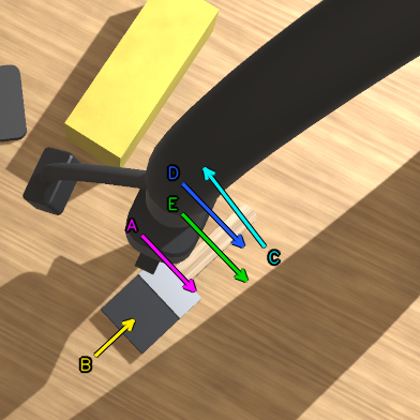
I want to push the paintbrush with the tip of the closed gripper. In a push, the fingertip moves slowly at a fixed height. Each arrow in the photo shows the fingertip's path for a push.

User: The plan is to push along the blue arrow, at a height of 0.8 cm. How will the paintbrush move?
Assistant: It slides, and turns clockwise by about 20° (seen from above).
